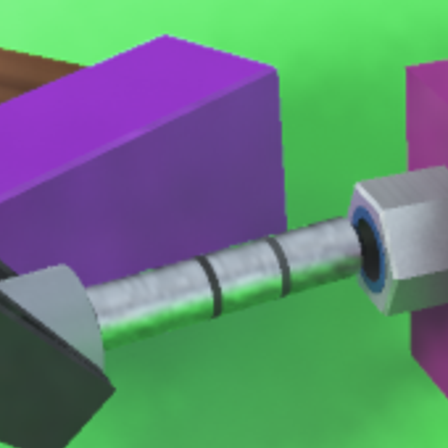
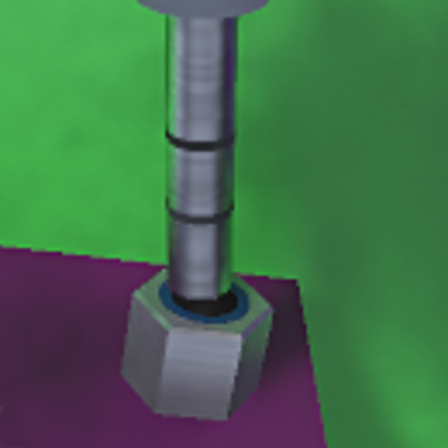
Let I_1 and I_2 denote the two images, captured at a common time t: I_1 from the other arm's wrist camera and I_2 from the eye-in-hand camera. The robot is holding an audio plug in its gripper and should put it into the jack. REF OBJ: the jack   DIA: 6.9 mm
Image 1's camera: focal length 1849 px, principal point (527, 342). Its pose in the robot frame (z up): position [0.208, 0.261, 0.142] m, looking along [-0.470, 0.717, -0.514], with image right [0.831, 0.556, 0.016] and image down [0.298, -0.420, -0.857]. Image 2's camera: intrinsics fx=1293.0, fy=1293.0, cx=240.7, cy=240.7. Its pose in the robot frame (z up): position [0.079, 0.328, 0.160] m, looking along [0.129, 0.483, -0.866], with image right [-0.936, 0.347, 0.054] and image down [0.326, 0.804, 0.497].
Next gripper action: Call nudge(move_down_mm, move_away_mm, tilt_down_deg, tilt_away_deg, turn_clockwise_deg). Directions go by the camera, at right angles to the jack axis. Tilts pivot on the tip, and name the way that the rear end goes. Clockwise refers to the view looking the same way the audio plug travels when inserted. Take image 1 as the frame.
nudge(1.0, 1.6, -4, 7, 0)
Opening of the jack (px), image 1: (368, 250)
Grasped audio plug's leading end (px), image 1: (354, 243)
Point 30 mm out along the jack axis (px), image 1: (83, 310)
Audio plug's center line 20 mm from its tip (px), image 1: (175, 295)
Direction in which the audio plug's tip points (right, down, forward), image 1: [0.83, -0.28, 0.49]
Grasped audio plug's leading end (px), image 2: (198, 289)
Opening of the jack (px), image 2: (204, 297)
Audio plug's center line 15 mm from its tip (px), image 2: (200, 151)
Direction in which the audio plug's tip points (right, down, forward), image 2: [-0.03, 0.87, 0.49]
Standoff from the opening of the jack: 2 mm
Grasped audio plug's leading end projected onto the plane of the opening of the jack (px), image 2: (196, 305)
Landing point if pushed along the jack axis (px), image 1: (371, 240)

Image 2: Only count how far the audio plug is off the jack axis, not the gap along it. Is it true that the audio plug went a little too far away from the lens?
No

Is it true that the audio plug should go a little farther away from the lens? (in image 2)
Yes
